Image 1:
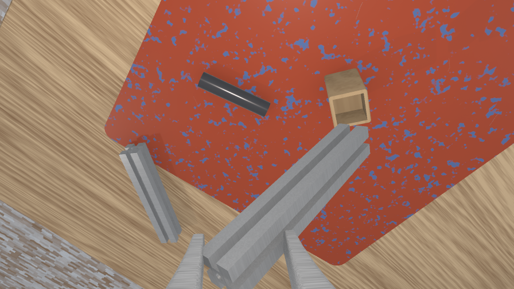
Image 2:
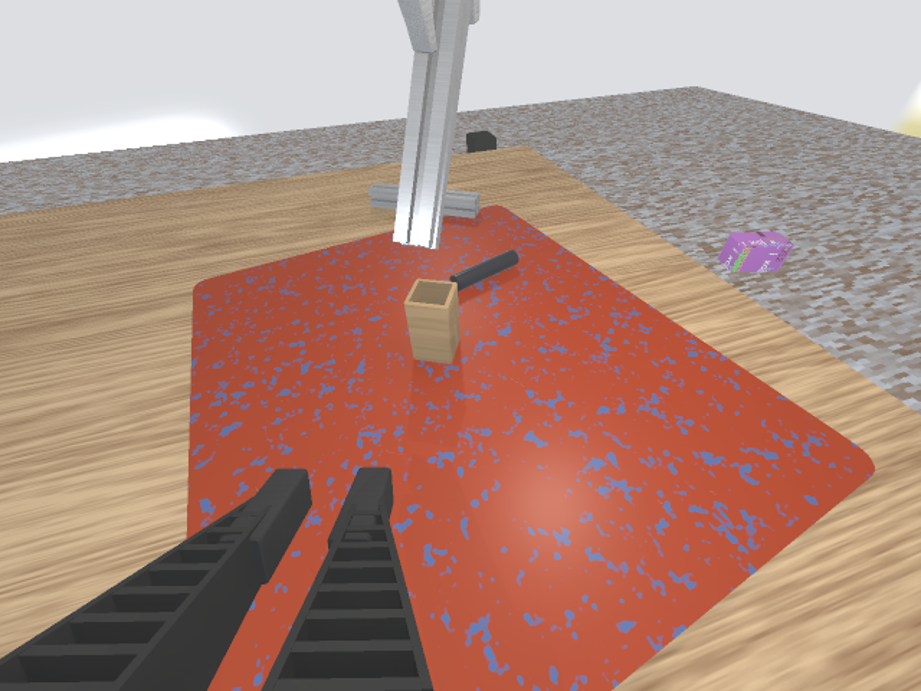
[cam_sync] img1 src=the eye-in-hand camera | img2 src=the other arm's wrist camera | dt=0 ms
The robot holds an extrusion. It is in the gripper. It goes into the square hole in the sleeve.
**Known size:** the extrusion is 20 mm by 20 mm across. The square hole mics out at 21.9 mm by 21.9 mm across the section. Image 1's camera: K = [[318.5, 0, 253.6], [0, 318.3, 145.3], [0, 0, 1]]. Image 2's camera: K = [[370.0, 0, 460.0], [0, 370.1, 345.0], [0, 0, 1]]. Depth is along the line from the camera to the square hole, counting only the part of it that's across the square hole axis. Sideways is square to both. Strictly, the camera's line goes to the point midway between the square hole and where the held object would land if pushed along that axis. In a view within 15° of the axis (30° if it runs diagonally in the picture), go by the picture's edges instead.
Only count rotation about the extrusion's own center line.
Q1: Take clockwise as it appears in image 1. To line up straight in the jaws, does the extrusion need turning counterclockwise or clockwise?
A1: Clockwise
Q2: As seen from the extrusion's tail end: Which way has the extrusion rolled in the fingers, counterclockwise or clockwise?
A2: Counterclockwise
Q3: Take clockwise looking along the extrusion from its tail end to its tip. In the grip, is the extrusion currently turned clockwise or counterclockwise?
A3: Counterclockwise
